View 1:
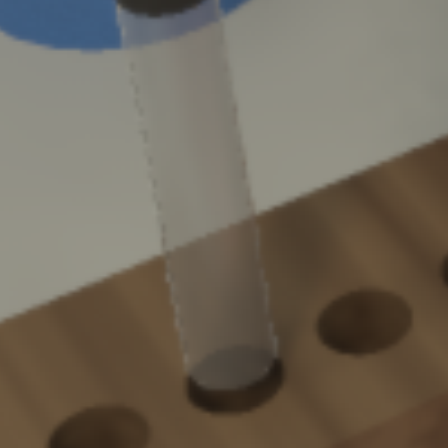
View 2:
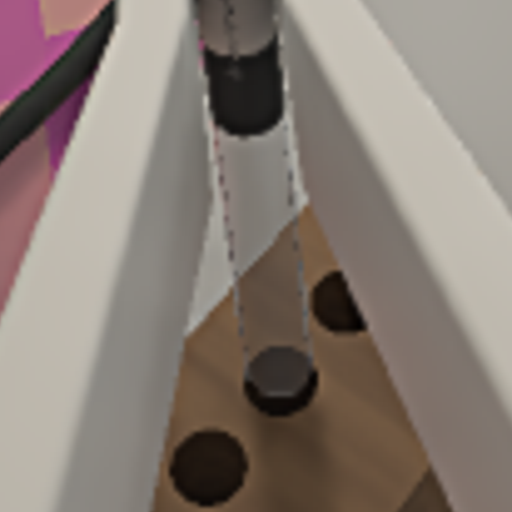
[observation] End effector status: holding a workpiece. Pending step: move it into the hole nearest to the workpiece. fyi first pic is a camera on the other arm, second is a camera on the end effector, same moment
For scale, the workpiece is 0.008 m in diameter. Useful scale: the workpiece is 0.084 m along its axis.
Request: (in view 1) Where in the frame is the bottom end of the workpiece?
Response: (231, 362)
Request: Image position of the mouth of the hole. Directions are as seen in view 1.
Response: (235, 379)
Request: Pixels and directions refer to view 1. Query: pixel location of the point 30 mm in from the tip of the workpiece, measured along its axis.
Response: (185, 101)
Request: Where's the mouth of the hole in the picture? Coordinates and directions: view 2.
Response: (280, 380)
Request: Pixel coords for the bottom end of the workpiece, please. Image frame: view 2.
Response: (278, 368)
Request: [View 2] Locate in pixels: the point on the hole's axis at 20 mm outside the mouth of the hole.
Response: (266, 263)
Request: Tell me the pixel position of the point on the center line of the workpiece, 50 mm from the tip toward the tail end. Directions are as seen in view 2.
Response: (240, 49)
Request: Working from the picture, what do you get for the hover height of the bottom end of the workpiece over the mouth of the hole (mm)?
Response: 2.2 mm
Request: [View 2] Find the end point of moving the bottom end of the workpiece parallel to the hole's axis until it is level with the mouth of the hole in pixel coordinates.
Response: (280, 380)
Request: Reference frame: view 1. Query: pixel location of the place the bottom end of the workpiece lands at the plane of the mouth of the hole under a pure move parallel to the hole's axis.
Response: (235, 379)
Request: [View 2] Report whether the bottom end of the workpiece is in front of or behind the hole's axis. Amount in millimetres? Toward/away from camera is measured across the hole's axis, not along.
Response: 0.0 mm
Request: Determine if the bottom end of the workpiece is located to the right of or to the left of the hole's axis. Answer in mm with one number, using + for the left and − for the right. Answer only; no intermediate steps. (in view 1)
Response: 0.0
